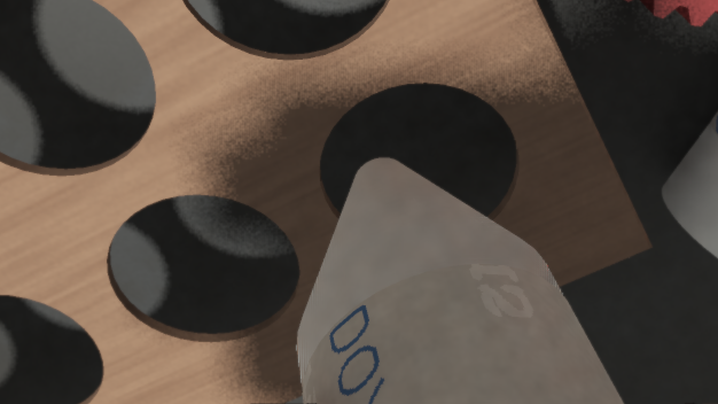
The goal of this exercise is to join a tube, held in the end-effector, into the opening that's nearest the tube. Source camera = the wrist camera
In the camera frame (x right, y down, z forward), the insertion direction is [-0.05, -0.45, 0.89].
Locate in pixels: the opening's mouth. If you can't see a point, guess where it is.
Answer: (419, 171)
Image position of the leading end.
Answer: (380, 178)
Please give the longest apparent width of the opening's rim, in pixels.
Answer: 200 px
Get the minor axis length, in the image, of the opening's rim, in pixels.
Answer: 166 px
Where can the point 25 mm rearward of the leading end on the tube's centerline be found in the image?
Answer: (438, 354)
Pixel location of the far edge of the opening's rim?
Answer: (426, 250)
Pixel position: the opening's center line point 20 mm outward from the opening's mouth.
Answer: (435, 283)
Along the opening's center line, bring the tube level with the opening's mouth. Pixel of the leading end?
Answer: (378, 151)
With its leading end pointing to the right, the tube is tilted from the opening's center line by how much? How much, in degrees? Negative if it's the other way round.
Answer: -9.8
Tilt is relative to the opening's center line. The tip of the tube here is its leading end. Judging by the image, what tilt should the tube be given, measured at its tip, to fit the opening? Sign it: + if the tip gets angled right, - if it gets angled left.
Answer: 9.8°
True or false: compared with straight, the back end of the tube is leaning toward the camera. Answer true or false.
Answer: false
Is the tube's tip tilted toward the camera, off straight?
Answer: Yes.
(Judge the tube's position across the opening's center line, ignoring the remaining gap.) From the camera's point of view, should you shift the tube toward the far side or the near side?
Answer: The far side
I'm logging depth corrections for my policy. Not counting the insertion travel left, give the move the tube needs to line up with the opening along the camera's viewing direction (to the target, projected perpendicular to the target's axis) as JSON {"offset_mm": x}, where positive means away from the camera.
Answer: {"offset_mm": 3.6}
